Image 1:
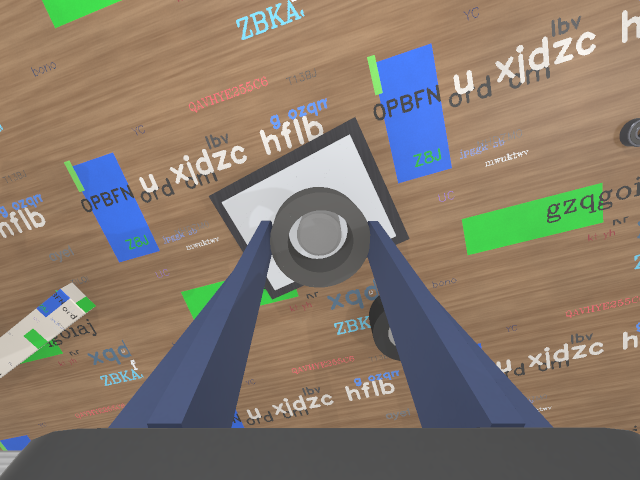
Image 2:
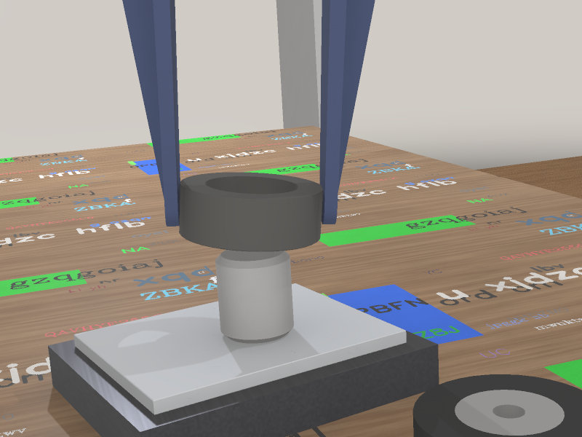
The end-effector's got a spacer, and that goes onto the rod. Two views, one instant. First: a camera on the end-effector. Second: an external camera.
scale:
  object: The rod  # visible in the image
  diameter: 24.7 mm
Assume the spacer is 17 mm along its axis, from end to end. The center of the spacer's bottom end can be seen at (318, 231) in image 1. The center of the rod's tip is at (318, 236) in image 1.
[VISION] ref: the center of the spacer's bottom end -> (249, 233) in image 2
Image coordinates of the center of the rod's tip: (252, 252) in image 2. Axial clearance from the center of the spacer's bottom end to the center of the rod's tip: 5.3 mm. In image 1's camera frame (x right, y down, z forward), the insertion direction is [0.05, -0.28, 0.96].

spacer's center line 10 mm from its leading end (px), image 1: (319, 237)
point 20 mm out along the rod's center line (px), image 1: (317, 249)
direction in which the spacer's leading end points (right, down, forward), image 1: [-0.05, -0.28, 0.96]
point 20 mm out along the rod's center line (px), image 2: (248, 193)
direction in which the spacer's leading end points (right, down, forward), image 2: [-0.05, 0.97, 0.22]
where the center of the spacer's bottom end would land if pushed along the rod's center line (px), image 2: (251, 249)
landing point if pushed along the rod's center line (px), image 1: (318, 228)

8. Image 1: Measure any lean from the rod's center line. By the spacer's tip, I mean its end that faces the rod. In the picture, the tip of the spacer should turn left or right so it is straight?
right

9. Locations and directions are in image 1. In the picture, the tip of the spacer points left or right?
left

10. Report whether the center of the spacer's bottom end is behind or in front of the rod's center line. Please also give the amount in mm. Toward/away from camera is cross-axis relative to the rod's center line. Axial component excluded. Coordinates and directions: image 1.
4 mm in front

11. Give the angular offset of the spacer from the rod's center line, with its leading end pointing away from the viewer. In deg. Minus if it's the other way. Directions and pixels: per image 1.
+1

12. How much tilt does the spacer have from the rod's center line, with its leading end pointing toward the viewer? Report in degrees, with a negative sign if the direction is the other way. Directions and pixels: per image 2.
0

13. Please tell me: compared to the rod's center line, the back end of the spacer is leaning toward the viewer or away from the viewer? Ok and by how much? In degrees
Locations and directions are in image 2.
0 deg
